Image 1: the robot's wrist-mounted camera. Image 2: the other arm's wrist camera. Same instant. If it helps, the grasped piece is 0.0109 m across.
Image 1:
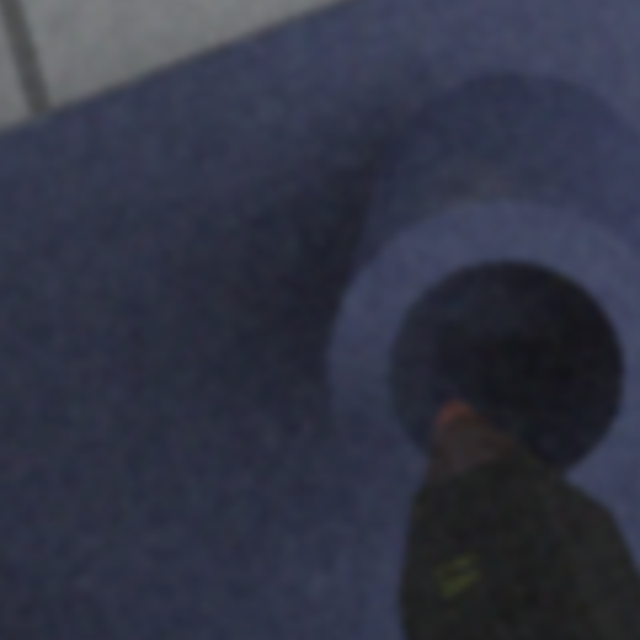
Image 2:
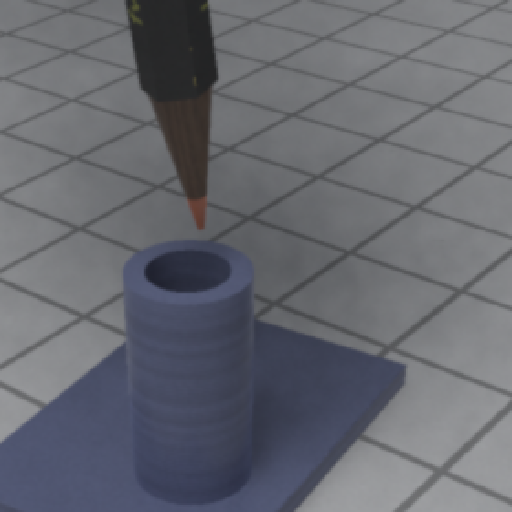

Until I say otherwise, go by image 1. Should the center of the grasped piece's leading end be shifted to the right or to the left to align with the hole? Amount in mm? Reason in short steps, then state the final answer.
Leading end at (453, 410), hole at (506, 374)
Gap along the axis ≈ 6.2 mm
Pushed straight in, it lands at (457, 377)
Its miss has a component of 48.5 px to the left
Scale that way ≈ 17.97 px/mm
Offset = 48.5 / 17.97 = 2.7 mm
So: 2.7 mm right

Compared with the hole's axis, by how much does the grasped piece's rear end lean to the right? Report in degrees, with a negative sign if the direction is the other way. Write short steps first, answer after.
Leading end at (453, 410)
30 mm back along its center line: (523, 611)
If it were straight, that would be at (427, 613)
The difference has a component of 95.6 px to the right
At about 22.69 px/mm, that's 95.6 / 22.69 = 4.2 mm
Its rear end leans asin(4.2 / 30) = 8° that way, so its leading end points to the left
So: 8

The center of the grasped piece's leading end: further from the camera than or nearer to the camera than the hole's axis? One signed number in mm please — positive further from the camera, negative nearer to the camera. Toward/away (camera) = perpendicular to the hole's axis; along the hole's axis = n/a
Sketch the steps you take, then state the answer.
Image 1: leading end at (453, 410), hole at (506, 374)
Image 2: leading end at (201, 228), hole at (188, 270)
Let g be the gap along the axis, d the offset away from image 1's camera, and s the offset to the right in image 1
s ≈ -2.7 mm
In image 1 it looks 2.1 mm out along the axis: 0.29 g + 0.96 d + 0.03 s = 2.1
In image 2 it looks 6.2 mm out along the axis: 0.87 g + 0.42 d - 0.24 s = 6.2
Solving: g = 6.2 mm, d = 0.4 mm
So: 0.4
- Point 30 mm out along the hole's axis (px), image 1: (493, 561)
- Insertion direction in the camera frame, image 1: [-0.04, -0.18, 0.98]
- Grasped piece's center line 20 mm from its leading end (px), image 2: (182, 104)
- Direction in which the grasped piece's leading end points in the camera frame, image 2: [0.14, 0.74, 0.65]
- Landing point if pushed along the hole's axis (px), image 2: (201, 264)

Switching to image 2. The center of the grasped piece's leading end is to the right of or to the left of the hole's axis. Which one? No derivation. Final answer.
Right

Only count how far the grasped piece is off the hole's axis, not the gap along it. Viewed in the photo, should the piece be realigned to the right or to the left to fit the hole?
Left

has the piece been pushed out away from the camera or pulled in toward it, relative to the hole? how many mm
pushed out away from the camera, 1.7 mm
